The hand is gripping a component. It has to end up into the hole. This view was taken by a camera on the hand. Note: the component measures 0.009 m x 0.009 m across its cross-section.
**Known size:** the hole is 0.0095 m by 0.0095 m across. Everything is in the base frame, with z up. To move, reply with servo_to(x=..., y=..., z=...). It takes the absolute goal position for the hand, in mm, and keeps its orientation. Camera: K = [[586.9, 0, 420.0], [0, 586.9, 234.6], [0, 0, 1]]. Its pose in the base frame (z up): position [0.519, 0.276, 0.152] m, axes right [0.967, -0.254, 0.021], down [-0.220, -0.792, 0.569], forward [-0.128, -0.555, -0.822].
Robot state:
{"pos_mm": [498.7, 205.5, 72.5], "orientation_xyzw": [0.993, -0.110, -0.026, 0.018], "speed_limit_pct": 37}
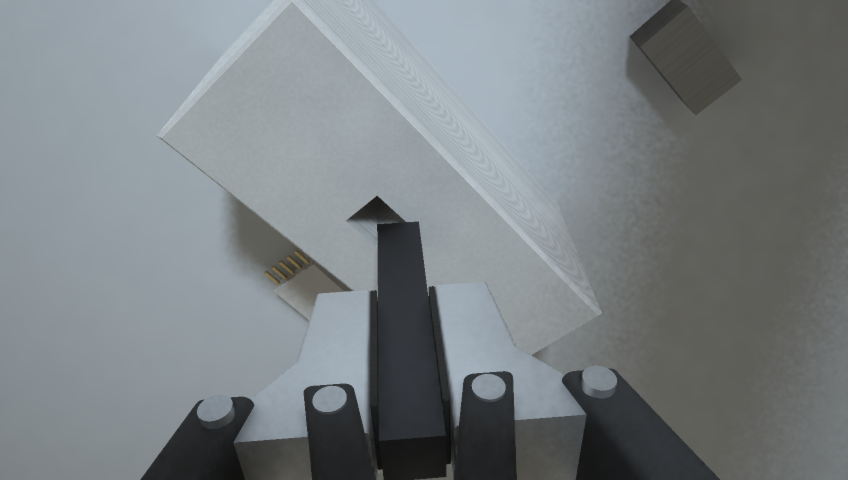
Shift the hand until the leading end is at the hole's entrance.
servo_to(x=495.2, y=211.1, z=71.9)

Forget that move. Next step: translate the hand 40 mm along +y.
servo_to(x=498.7, y=245.5, z=72.5)

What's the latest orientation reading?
[0.993, -0.110, -0.026, 0.018]
